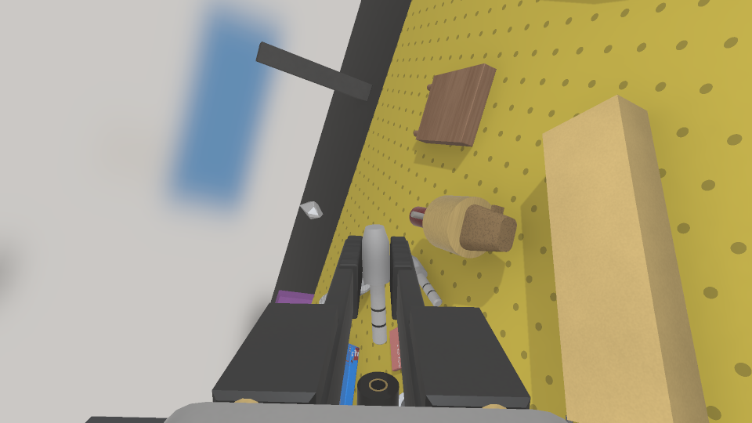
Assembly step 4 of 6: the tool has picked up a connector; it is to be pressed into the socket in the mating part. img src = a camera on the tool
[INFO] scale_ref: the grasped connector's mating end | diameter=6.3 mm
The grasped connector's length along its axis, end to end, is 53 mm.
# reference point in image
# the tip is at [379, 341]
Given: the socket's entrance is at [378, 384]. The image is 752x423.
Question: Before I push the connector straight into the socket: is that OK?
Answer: No. Tilt the connector's rear end 3.5° right, pivoting on its tip. Move the connector 1 mm toward the camera. Then push it straight in.
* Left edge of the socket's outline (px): [370, 384]
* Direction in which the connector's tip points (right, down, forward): [0.04, 0.97, 0.24]
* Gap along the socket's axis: 21 mm
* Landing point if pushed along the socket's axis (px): [379, 383]
